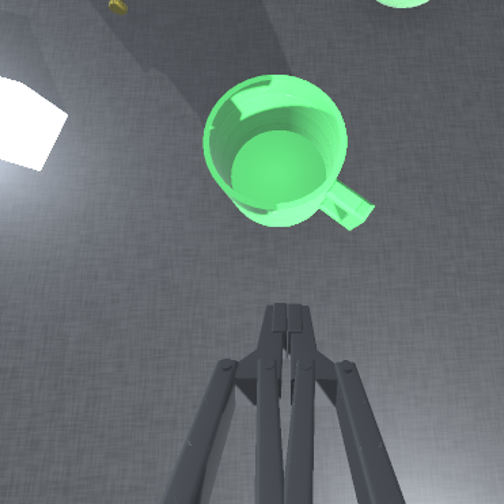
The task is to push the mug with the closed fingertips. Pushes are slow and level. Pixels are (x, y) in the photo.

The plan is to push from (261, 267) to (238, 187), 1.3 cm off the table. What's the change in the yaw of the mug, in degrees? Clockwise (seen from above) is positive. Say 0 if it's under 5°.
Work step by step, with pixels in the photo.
In the photo, it goes mostly up.
The center of mass is at (284, 168). Projected to the push's height, it's at (284, 176).
The push's line passes left of the center of mass.
Pushing up, left of the center of mass, turns it clockwise.
Answer: 29
